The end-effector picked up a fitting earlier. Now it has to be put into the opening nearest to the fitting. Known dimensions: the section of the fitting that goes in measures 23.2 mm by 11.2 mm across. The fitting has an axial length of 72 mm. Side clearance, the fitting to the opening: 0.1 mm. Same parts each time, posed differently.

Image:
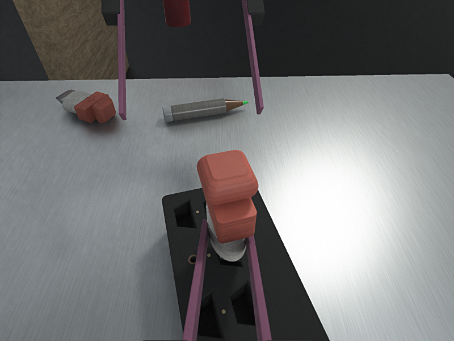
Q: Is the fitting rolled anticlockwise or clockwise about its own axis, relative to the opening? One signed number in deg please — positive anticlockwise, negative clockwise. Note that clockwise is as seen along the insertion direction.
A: 0

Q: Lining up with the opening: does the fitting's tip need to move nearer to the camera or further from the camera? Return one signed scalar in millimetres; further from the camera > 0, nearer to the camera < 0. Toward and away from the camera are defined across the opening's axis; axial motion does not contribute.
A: -0.1

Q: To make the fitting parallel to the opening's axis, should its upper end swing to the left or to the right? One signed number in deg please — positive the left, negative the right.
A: 0

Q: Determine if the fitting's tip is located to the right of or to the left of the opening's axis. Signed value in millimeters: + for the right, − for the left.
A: 0.0

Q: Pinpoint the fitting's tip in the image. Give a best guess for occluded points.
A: (226, 250)

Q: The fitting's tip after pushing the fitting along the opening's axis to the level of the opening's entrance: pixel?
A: (226, 250)

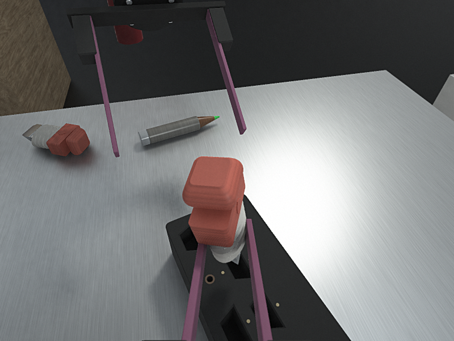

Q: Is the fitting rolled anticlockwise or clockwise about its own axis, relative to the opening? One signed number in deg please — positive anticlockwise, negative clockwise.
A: -40

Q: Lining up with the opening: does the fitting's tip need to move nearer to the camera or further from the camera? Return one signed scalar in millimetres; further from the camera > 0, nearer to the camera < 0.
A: 1.2

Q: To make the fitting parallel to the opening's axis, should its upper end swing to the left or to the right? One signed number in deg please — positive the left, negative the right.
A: -9

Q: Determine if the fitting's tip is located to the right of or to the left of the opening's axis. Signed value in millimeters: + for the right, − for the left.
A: -3.1

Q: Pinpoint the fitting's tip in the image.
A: (233, 248)

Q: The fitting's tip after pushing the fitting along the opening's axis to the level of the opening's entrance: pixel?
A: (233, 267)

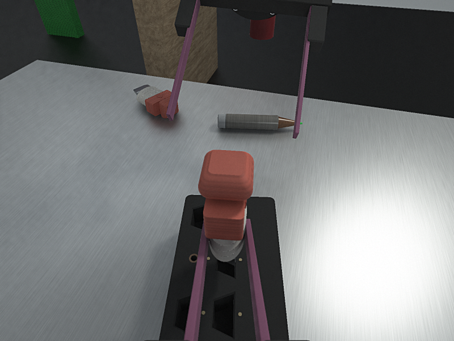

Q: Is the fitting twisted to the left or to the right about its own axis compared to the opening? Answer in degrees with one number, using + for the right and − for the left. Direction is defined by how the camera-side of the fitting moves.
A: -3

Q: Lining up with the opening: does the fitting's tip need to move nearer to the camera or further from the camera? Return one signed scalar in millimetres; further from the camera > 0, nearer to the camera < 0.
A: 2.3

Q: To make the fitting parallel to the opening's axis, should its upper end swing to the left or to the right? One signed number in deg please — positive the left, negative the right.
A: 0

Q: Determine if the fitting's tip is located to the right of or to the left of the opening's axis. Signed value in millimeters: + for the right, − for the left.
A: 0.8

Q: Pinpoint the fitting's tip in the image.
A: (227, 251)

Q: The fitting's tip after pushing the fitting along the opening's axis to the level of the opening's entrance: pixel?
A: (227, 262)

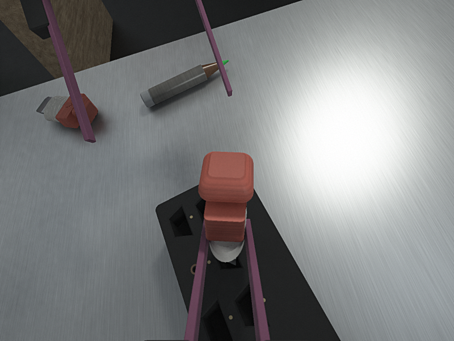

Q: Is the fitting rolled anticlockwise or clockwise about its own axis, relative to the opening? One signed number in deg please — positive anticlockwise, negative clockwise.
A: -26

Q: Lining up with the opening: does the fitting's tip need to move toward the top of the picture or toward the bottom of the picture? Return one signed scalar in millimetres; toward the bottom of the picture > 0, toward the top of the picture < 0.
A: 1.1

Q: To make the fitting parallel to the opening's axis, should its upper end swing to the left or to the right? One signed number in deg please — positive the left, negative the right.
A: 12

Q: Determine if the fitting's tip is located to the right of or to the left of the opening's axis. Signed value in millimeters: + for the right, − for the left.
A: 1.9

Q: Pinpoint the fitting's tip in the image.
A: (227, 250)

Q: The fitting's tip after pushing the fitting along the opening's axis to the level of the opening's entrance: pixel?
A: (228, 252)

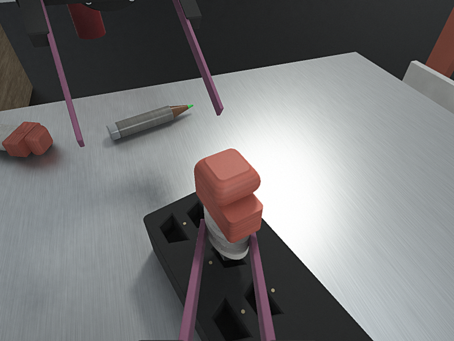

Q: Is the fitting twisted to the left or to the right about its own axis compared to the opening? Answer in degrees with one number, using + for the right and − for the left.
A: -3

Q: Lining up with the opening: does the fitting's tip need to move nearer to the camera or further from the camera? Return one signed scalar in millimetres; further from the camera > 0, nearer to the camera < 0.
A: 0.0

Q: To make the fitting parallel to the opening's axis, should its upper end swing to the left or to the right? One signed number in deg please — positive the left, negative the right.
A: 0

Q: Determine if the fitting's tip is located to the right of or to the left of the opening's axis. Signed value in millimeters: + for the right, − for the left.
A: 0.0

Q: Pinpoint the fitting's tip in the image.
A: (226, 250)

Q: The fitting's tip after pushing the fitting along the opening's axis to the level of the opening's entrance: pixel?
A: (226, 253)

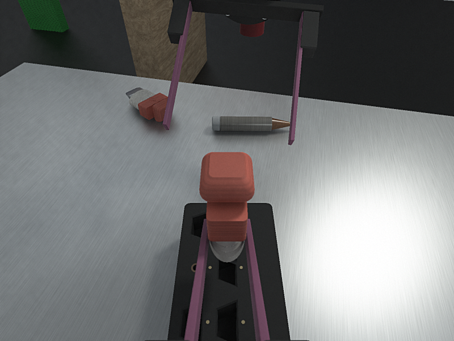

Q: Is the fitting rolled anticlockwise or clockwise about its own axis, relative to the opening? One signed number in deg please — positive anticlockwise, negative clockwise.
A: 0

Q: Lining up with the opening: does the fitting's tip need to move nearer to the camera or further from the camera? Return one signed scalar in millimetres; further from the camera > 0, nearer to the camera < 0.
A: 0.0

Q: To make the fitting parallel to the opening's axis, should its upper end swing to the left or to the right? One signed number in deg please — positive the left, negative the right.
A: 0

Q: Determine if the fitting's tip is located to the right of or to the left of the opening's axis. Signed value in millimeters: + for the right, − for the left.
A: 0.0

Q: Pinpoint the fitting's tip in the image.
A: (227, 250)

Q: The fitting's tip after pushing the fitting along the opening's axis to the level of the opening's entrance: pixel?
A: (227, 267)

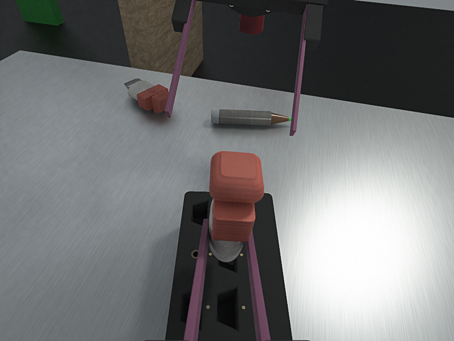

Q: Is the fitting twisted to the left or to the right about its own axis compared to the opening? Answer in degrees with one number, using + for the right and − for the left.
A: 0

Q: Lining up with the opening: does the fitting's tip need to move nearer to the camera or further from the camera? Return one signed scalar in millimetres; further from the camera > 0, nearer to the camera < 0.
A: 6.2

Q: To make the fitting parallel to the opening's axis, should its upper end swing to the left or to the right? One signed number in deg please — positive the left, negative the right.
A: 4

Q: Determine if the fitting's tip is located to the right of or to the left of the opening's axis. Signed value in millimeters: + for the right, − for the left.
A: -3.0

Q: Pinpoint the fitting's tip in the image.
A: (222, 250)

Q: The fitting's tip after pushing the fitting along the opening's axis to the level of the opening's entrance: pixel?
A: (222, 263)

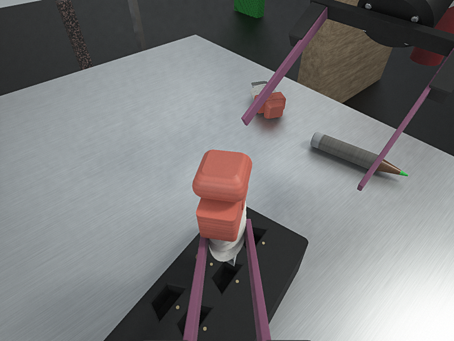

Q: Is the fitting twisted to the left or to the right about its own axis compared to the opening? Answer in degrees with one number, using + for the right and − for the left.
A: 22

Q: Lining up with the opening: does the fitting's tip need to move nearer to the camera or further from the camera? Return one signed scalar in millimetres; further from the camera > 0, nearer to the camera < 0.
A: -3.9

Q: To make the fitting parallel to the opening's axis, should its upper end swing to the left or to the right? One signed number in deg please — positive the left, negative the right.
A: -3

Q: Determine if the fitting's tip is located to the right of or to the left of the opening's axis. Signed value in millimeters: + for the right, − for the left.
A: 2.4

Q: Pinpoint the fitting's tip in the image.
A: (229, 250)

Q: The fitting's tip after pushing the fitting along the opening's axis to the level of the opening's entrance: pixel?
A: (228, 267)
